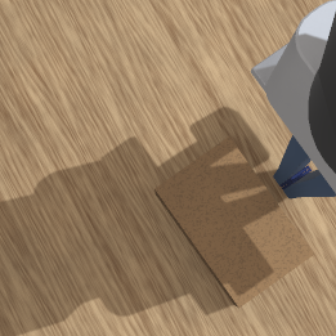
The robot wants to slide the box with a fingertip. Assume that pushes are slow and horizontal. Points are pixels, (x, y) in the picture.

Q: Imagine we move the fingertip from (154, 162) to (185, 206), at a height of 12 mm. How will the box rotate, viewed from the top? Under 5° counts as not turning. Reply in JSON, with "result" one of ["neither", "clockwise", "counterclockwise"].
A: {"result": "counterclockwise"}
